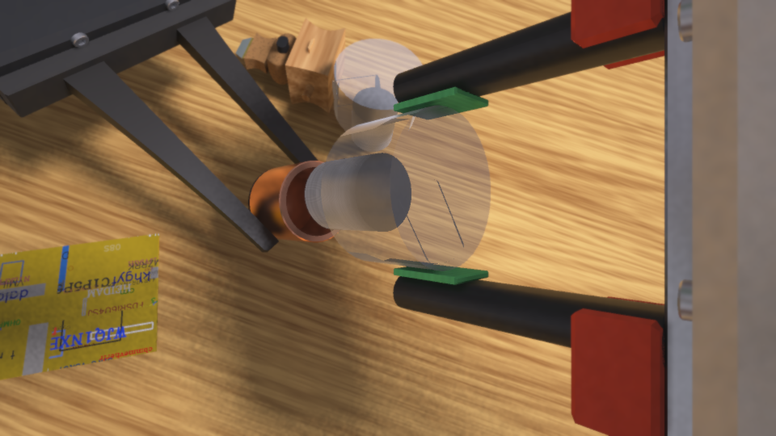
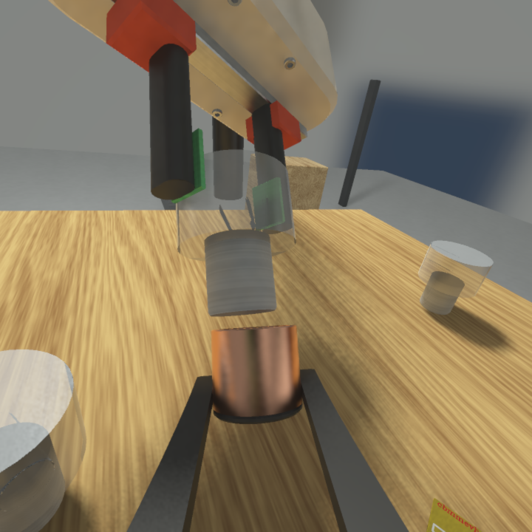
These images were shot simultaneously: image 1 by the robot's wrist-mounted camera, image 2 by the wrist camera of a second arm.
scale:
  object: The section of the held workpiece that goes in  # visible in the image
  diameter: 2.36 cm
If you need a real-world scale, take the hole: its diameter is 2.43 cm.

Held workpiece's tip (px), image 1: [332, 195]
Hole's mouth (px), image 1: [317, 201]
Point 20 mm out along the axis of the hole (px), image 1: [351, 199]
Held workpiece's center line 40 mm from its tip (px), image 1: [420, 190]
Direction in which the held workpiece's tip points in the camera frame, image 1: [-0.70, 0.00, 0.72]
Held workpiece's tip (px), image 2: [243, 313]
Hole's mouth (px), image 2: [254, 327]
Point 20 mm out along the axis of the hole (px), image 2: [251, 269]
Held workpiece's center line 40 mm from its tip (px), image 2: [234, 204]
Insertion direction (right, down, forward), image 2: [0.06, 0.98, -0.18]
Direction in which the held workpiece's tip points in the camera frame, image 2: [0.09, 0.97, -0.21]
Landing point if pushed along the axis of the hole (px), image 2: [243, 327]
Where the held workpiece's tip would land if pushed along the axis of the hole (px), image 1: [324, 196]
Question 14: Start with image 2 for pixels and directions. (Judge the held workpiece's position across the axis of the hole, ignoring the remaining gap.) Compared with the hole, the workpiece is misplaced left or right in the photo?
Left
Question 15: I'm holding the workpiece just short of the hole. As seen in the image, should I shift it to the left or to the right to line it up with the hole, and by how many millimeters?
To the right, 4 mm
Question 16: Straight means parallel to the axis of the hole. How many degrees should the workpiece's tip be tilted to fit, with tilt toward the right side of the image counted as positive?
-2°
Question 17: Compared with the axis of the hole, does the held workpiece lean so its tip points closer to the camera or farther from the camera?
Closer
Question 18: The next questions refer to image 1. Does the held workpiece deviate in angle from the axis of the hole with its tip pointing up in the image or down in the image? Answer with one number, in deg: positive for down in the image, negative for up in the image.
0
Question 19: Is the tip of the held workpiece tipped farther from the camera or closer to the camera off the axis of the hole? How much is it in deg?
Closer, 3°
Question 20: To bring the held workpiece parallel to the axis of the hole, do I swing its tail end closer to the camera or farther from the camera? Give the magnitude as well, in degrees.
Closer, 3°
